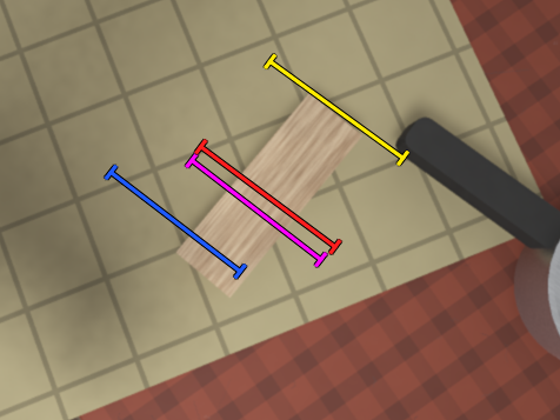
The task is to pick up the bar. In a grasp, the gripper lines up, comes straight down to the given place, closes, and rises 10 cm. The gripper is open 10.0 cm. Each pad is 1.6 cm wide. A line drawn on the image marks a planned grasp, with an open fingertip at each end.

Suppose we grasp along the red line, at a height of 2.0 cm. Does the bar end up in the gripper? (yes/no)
yes
